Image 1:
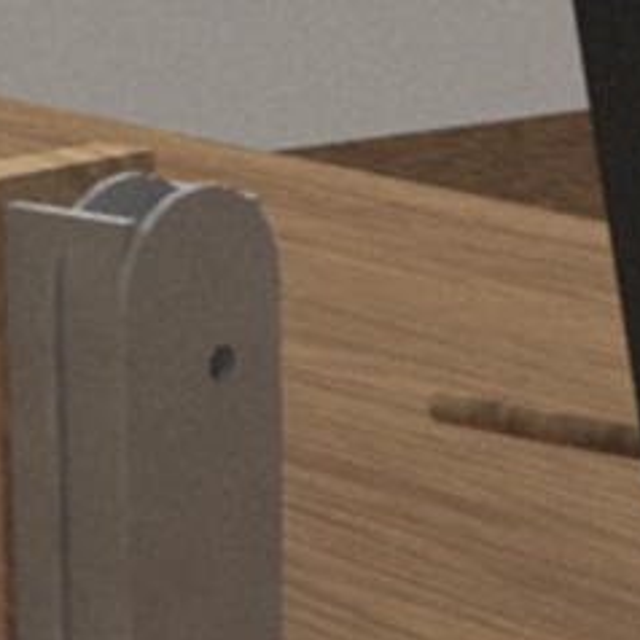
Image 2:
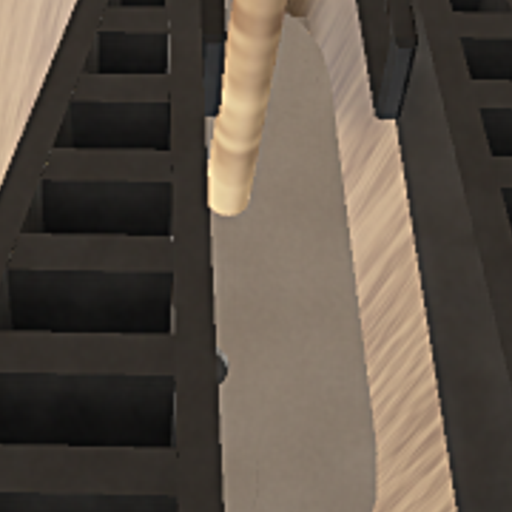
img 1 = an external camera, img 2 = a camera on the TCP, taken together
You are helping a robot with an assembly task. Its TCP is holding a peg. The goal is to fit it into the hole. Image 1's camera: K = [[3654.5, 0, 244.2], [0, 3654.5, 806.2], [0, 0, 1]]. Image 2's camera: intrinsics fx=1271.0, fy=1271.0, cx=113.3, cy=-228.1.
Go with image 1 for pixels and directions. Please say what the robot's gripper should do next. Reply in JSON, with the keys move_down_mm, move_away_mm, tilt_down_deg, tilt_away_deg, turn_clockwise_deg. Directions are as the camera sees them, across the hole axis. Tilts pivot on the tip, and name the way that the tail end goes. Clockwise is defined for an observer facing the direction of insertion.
{"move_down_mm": -0.1, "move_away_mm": 0.2, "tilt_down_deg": 0, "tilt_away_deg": 2, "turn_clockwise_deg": 0}
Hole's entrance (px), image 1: (222, 363)
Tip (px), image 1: (438, 405)
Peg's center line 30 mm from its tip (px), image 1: (610, 437)
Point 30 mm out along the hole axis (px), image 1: (381, 393)
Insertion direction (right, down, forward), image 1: [-0.75, -0.22, 0.63]
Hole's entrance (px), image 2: (206, 365)
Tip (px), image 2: (227, 196)
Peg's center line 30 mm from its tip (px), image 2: (256, 22)
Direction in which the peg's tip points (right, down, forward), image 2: [-0.03, 0.74, 0.67]
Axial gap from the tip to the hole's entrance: 40.4 mm
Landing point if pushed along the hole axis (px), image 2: (208, 364)
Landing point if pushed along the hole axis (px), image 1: (221, 364)
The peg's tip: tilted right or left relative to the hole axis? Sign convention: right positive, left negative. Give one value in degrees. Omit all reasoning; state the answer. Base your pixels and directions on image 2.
-2
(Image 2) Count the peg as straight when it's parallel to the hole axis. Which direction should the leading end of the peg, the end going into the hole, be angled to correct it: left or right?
right
